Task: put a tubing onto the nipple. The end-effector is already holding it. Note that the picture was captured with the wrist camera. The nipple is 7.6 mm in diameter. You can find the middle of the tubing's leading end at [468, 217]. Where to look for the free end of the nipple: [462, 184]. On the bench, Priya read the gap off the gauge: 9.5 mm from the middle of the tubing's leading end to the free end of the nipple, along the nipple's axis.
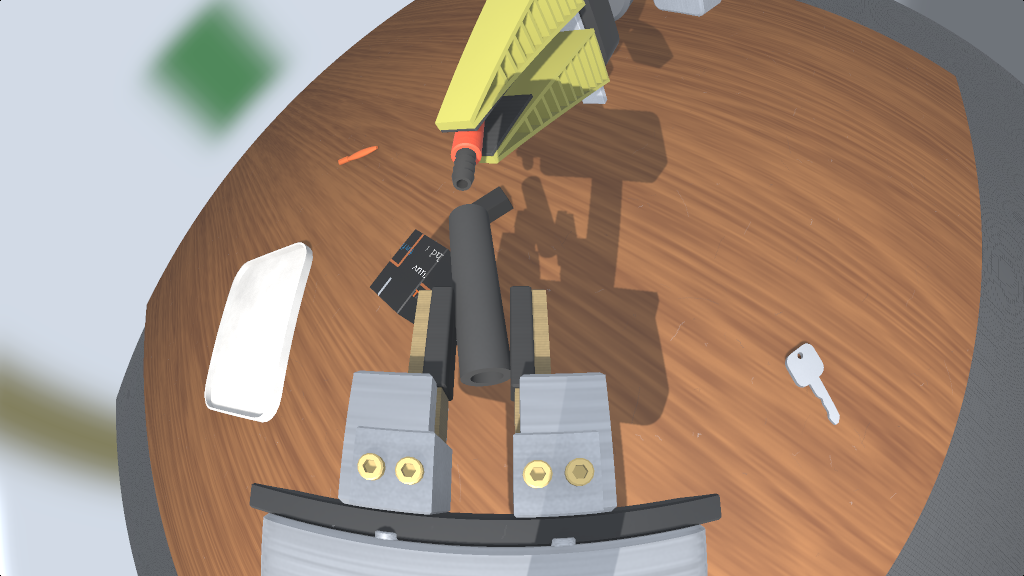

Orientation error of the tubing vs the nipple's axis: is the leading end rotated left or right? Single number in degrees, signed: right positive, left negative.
-8
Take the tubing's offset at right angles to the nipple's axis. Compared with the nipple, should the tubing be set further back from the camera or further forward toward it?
Further forward
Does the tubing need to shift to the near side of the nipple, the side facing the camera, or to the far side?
near
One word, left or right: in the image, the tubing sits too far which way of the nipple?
right
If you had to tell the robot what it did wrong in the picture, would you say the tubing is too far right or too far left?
I'd say it's too far right.
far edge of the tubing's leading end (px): [467, 231]
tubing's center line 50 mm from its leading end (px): [485, 367]
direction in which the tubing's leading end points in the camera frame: [-0.15, -0.83, 0.54]
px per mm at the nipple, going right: 3.1
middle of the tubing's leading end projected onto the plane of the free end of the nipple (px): [470, 197]
